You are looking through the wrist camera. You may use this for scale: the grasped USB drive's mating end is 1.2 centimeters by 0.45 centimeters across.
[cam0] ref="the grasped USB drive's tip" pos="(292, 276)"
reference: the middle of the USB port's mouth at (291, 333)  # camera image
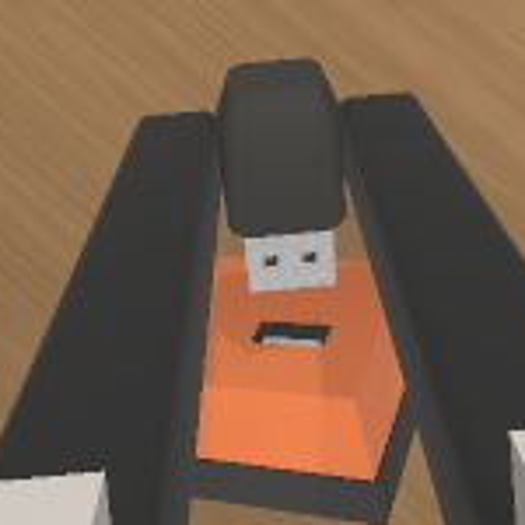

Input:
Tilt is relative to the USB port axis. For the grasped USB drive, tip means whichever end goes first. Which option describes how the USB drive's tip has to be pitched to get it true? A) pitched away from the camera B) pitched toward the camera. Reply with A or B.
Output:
B

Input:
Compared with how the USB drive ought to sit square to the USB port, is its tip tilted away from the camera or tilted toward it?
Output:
Away from the camera

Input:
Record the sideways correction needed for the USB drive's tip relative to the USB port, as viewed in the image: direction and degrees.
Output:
Right, 6°

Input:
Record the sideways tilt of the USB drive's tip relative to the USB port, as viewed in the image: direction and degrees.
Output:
Left, 6°

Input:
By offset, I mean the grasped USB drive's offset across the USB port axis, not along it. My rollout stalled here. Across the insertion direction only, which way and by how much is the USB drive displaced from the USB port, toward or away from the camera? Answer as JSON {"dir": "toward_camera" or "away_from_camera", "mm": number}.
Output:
{"dir": "toward_camera", "mm": 14}

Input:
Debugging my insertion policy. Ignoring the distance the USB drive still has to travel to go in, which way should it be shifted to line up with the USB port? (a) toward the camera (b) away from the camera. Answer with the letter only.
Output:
b

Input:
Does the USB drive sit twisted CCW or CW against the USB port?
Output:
It sits twisted 23° CCW.
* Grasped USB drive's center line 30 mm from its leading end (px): (276, 105)
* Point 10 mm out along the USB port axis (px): (277, 278)
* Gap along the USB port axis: 19 mm
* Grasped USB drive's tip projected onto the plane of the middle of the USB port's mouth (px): (320, 388)
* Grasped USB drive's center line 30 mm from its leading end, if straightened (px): (243, 80)
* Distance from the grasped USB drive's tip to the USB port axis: 14 mm
